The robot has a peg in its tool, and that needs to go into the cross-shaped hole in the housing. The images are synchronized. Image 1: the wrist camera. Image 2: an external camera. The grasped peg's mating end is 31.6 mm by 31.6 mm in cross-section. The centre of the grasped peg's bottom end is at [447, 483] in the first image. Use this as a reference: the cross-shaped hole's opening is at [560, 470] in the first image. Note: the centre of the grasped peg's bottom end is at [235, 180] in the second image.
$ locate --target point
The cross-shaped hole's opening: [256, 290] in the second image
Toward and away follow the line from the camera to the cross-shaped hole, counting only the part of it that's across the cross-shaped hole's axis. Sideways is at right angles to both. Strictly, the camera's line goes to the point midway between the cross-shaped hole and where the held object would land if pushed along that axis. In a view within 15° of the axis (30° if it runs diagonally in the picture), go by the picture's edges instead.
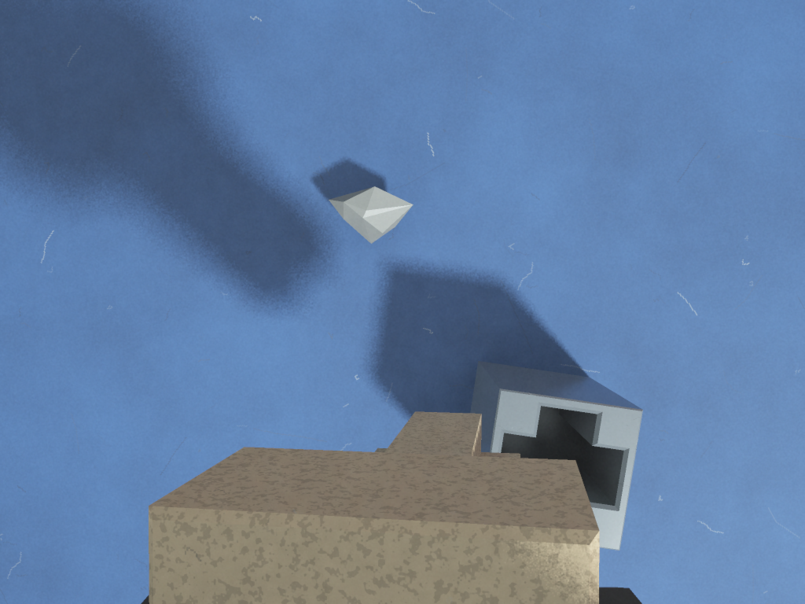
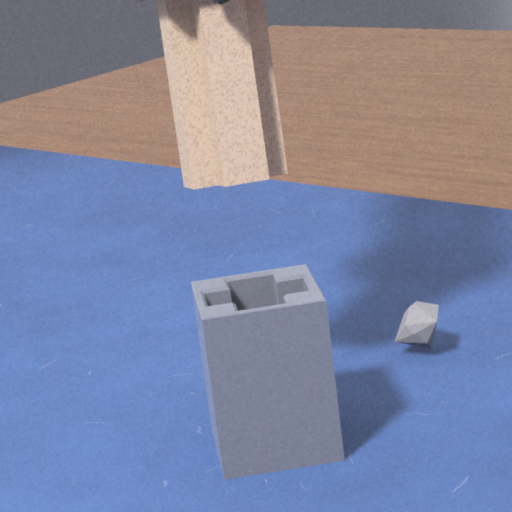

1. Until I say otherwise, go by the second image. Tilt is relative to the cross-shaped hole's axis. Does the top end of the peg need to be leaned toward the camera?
Yes

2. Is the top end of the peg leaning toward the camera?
No

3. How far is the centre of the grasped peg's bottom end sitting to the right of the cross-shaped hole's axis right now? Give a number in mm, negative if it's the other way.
-2.0

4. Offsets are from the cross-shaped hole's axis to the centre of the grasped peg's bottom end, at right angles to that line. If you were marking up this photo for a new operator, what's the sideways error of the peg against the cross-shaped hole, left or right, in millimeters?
Left, 2.0 mm

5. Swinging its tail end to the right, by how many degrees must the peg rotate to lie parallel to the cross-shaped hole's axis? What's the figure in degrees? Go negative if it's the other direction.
1

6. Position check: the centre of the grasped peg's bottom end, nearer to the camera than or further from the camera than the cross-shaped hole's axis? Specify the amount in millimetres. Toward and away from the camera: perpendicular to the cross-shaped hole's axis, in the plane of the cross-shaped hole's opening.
Further, 31.5 mm

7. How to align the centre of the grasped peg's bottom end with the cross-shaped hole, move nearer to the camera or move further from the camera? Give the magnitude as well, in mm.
Nearer, 31.5 mm

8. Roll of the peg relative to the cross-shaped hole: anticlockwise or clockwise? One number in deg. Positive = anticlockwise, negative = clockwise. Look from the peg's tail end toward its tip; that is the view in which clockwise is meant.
8

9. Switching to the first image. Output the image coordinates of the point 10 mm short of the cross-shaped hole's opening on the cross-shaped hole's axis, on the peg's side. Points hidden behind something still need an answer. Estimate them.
[569, 482]

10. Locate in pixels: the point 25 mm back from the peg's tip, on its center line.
[435, 522]

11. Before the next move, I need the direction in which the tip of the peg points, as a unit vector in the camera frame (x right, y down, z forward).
[0.15, -0.03, 0.99]

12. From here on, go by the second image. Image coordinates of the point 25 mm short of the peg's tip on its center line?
[224, 104]

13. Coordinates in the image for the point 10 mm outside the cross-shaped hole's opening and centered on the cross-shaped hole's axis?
[252, 259]

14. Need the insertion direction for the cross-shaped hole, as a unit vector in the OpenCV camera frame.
[0.13, 0.95, 0.29]

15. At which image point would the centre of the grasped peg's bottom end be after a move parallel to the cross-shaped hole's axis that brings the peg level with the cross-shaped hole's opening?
[246, 261]

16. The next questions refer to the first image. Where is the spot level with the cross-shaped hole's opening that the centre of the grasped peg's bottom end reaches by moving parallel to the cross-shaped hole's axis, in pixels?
[441, 450]

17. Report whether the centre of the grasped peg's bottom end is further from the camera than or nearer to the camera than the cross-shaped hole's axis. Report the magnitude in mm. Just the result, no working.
Nearer, 18.5 mm
